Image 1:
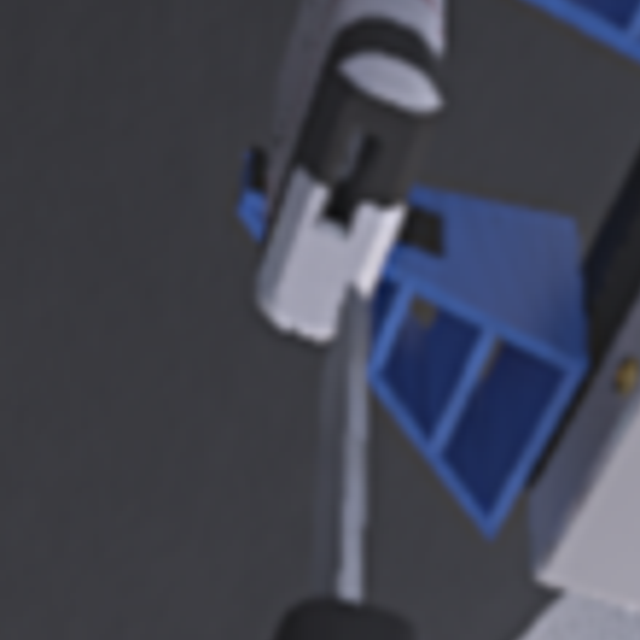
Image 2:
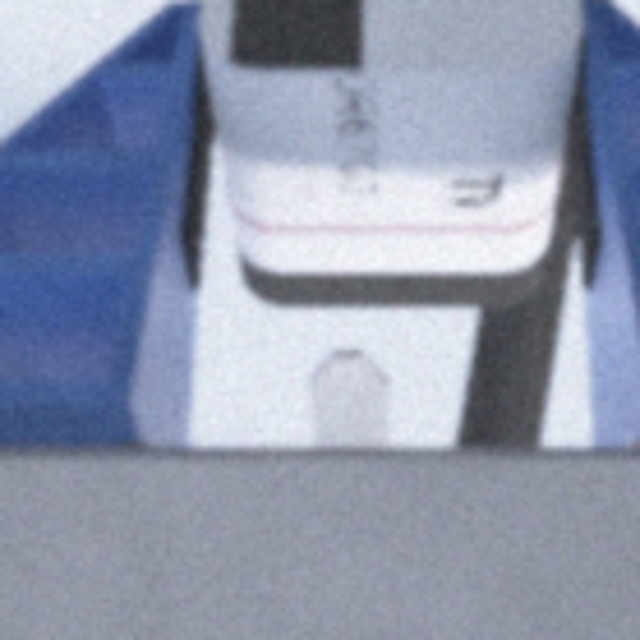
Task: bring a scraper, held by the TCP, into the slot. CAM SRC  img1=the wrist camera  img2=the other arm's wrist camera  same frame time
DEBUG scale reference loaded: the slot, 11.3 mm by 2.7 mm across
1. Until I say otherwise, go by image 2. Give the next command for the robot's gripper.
Shift the scraper 1.6 mm to the right. Then guide it straight in.
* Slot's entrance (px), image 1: (349, 184)
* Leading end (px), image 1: (347, 295)
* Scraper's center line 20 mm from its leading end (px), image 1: (341, 419)
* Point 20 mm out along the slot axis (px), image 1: (342, 294)
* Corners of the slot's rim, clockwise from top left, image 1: (355, 132), (378, 141), (343, 233), (321, 224)
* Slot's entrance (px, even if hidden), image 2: (356, 261)
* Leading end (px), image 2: (347, 353)
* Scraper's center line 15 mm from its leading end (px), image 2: (350, 406)
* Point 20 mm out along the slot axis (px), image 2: (359, 344)
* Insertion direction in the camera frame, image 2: [0.00, -0.61, -0.79]
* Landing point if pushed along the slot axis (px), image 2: (343, 262)
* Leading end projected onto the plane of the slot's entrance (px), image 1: (354, 171)

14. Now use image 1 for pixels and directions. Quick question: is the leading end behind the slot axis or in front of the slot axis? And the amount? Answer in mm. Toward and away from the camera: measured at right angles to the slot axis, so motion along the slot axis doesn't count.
1.5 mm in front

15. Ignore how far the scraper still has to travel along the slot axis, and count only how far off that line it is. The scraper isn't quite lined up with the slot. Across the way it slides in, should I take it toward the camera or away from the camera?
away
